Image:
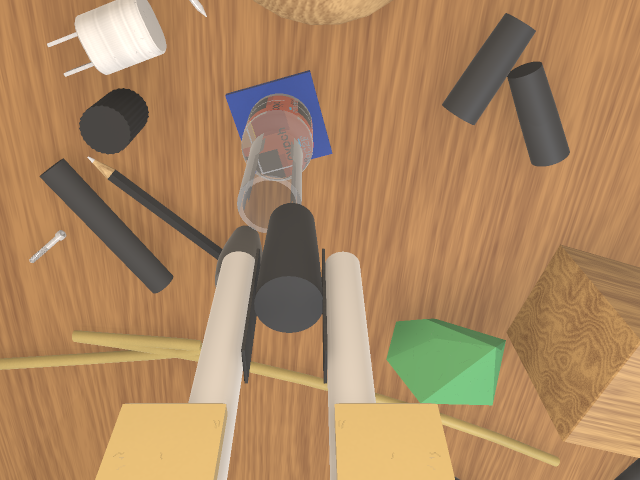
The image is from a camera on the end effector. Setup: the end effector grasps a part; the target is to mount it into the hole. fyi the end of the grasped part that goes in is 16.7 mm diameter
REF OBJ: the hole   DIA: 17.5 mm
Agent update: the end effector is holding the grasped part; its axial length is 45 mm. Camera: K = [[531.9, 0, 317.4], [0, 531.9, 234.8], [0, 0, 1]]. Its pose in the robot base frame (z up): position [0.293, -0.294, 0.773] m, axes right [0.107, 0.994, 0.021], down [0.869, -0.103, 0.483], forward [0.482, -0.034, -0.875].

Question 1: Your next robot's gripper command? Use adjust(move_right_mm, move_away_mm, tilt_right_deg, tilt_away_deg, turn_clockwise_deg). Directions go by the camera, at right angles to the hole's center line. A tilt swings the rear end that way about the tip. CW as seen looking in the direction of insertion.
adjust(-7.8, -4.6, 0, 0, 0)
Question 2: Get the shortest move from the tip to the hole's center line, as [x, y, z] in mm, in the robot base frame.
[-6.2, -6.6, 0.0]
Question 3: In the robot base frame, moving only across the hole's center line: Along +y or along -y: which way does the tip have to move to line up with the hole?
-y
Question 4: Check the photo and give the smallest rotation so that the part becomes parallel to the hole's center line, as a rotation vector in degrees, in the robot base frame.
[0, 0, 0]
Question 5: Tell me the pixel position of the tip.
[291, 223]
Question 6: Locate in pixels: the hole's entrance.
[269, 205]
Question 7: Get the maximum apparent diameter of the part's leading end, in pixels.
46
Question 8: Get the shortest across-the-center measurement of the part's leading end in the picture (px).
40
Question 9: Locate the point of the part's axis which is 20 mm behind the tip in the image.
[290, 255]
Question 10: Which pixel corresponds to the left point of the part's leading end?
[269, 221]
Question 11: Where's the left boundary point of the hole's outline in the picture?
[242, 202]
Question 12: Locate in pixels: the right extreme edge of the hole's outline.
[296, 207]
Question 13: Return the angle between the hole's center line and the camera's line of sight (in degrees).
26
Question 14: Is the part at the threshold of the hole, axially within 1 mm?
no
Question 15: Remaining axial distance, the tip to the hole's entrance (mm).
2.6 mm
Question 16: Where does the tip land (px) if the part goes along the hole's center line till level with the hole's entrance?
[292, 219]
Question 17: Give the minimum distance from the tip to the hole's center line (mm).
9.1
